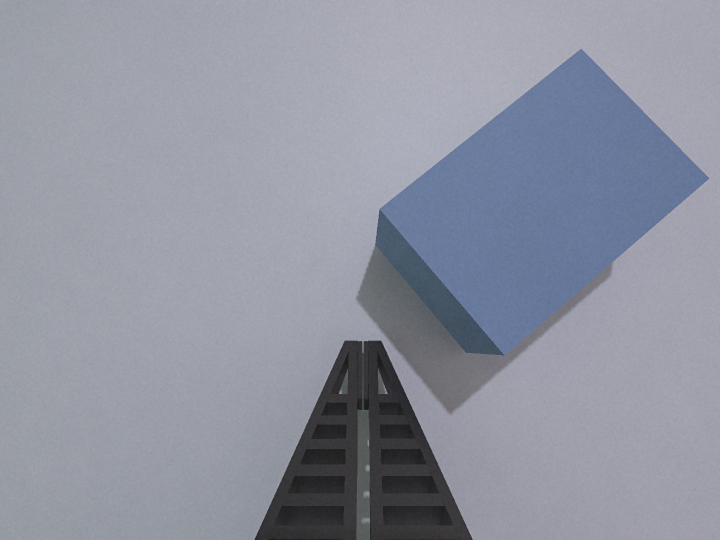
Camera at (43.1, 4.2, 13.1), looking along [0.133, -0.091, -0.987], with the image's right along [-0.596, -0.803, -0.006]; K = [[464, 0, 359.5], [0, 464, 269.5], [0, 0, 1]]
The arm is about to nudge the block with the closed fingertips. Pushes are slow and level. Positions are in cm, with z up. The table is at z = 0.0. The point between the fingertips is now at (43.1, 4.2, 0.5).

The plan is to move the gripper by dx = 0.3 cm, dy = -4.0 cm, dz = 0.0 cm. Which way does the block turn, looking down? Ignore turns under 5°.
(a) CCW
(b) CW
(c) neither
c

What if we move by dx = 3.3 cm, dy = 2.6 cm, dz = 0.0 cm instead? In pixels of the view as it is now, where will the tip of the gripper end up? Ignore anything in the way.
(214, 305)

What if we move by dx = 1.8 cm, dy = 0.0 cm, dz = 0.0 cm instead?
(323, 293)
